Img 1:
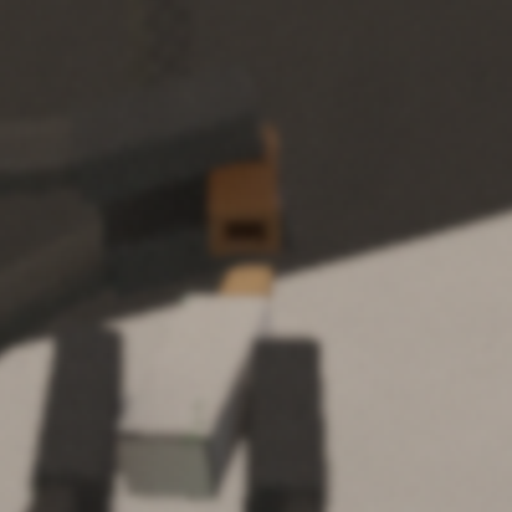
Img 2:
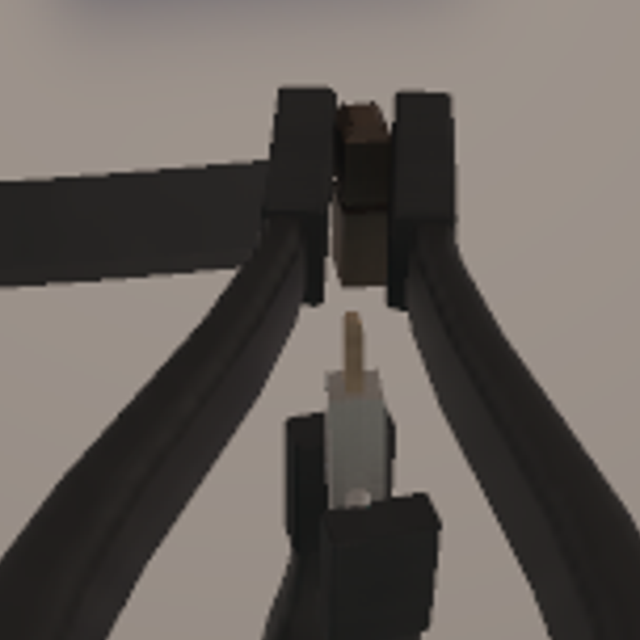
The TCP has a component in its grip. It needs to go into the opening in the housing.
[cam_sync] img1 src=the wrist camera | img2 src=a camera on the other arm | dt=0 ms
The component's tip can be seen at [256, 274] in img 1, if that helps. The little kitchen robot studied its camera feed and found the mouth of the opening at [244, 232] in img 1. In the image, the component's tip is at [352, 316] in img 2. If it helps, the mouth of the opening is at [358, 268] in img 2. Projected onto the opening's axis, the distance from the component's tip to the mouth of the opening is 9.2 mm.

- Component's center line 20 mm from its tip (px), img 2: [354, 441]
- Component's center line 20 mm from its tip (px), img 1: [210, 373]
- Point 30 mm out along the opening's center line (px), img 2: [353, 431]
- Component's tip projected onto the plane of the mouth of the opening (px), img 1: [255, 234]
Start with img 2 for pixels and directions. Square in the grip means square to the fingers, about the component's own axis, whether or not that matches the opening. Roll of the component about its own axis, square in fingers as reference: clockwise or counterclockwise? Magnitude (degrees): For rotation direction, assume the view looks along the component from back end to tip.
Unclear from this view: probably between 8.0° clockwise and 22.0° counterclockwise. A closer look or another angle would help.
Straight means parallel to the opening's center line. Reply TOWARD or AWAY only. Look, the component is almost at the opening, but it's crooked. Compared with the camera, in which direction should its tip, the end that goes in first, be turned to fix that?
TOWARD
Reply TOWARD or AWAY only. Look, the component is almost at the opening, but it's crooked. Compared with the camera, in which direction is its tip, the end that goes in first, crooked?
AWAY
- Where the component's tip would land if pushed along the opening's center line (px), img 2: [354, 263]
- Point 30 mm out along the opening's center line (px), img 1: [244, 376]
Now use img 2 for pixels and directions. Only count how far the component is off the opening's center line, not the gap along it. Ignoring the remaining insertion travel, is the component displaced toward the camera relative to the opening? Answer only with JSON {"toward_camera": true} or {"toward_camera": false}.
{"toward_camera": false}
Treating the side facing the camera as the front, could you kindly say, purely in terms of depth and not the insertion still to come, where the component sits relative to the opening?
Behind it
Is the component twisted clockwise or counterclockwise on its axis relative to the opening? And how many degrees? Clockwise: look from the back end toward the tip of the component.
Unclear from this view: probably between 14.0° clockwise and 17.0° counterclockwise. A closer look or another angle would help.
